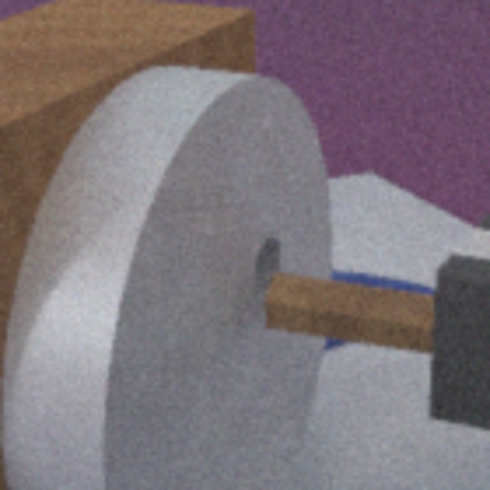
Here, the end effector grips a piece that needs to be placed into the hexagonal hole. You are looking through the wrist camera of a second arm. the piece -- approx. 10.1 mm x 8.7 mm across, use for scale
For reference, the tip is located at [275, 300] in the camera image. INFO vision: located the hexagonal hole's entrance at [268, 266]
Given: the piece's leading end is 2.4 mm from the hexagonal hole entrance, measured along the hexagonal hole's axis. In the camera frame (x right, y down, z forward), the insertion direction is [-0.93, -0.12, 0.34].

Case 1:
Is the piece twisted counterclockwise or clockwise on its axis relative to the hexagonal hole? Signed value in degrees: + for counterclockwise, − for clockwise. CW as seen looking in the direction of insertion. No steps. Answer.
12
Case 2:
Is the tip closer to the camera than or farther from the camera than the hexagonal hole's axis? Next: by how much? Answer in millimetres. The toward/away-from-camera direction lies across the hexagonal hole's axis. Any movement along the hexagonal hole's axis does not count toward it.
closer, 0.2 mm
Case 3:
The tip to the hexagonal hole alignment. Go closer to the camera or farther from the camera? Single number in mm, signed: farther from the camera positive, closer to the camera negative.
0.2
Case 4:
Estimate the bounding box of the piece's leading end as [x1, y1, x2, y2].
[264, 273, 287, 328]
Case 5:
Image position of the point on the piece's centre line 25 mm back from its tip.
[424, 323]
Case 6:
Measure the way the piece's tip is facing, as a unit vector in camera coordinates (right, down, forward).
[-0.93, -0.11, 0.35]
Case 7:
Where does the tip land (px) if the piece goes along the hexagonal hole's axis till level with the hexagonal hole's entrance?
[262, 298]
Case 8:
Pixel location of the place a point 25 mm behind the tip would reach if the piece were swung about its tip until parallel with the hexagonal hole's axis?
[424, 325]
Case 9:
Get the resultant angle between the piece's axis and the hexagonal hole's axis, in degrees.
1°
